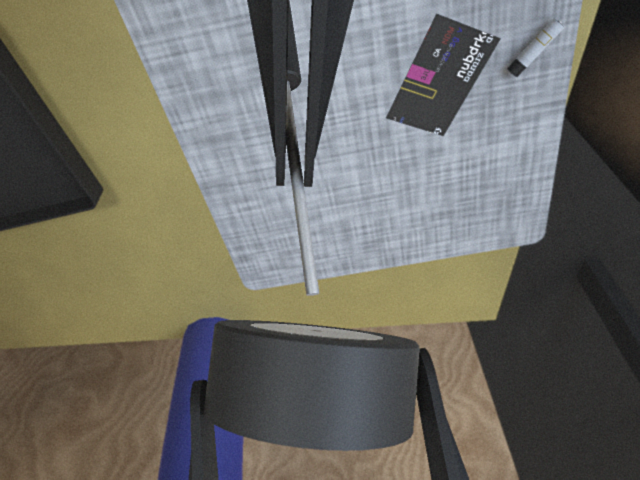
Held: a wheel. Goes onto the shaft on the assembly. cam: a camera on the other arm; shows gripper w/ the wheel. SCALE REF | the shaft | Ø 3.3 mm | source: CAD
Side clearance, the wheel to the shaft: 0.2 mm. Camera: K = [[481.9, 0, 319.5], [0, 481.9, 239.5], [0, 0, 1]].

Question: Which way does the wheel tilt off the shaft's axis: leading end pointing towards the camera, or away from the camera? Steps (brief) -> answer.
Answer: If it were straight, the wheel would be seen about 84° from end-on
It's seen about 94° from end-on
Its tail end leans 94 - 84 = 10° away from the camera, so its leading end points towards the camera
So: Towards
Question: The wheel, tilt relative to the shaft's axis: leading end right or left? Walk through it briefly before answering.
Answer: Leading end at [317, 330]
20 mm back along its center line: [308, 413]
If it were straight, that would be at [328, 415]
The difference has a component of 19.8 px left
At about 4.18 px/mm, that's 19.8 / 4.18 = 4.7 mm
Its tail end leans asin(4.7 / 20) = 14° that way, so its leading end points right
So: Right
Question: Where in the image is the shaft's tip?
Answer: [312, 294]
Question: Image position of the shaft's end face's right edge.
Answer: [319, 293]
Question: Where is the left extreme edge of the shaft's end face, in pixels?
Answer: [306, 295]
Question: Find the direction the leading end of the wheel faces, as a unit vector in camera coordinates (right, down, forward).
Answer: [0.10, -0.99, 0.12]
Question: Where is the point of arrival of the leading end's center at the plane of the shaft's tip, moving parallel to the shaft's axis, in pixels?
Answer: [312, 295]
